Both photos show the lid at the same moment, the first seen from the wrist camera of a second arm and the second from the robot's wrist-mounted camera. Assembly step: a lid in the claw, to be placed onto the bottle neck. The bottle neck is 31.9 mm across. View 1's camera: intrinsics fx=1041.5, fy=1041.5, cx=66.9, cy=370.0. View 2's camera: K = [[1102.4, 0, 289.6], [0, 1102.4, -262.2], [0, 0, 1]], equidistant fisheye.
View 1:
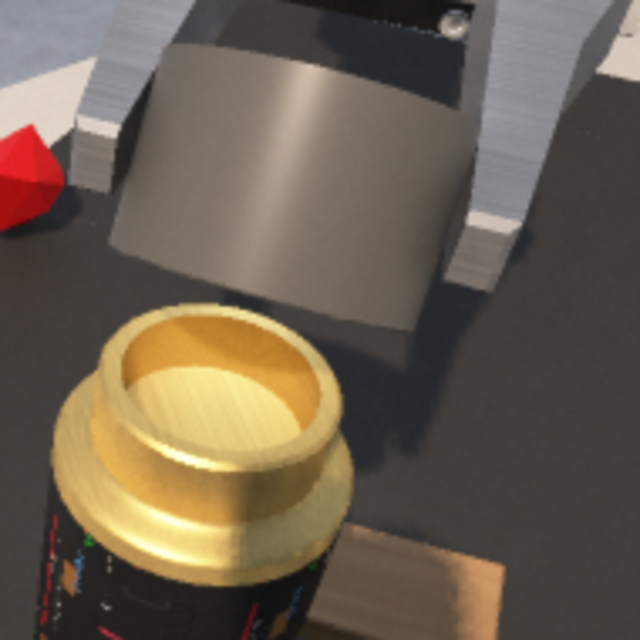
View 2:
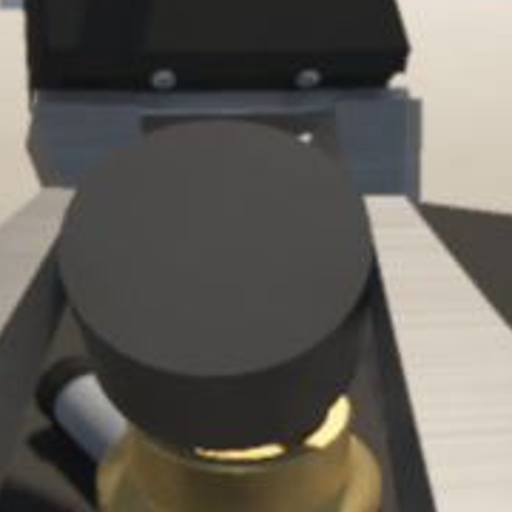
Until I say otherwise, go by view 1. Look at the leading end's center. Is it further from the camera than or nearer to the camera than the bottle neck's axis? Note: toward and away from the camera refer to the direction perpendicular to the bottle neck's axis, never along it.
Further
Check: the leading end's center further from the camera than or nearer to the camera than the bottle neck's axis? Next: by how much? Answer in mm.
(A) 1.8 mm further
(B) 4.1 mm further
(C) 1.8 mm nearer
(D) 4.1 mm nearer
A
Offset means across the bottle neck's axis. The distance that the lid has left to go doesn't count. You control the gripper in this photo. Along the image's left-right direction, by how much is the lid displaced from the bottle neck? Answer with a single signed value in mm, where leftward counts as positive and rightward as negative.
-1.8 mm
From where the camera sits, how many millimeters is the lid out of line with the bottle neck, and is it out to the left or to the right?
1.8 mm, to the right
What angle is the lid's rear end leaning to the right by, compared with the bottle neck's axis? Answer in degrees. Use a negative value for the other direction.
3
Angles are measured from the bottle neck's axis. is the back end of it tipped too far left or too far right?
right
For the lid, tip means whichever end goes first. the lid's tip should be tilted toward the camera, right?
no
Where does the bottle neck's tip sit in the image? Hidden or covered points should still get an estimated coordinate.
(220, 377)
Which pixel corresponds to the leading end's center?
(257, 286)
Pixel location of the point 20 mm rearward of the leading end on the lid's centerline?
(307, 123)
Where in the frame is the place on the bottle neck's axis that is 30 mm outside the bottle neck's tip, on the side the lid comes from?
(268, 177)
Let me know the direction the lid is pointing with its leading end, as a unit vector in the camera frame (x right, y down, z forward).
[-0.26, 0.95, 0.18]
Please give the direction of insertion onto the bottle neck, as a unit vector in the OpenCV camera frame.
[-0.08, 0.74, 0.67]
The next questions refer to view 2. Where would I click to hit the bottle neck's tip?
(238, 406)
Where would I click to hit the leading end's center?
(224, 330)
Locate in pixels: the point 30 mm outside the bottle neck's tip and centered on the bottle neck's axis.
(237, 222)
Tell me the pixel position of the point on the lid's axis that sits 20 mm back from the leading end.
(216, 255)
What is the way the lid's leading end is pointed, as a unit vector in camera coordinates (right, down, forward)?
[0.01, 0.86, 0.51]
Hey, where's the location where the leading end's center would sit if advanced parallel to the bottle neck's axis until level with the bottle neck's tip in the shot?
(225, 412)
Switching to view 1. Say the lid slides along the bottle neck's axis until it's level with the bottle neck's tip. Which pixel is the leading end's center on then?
(236, 372)
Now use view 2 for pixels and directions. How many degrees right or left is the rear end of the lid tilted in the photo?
3° left.
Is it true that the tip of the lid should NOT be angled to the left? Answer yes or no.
no
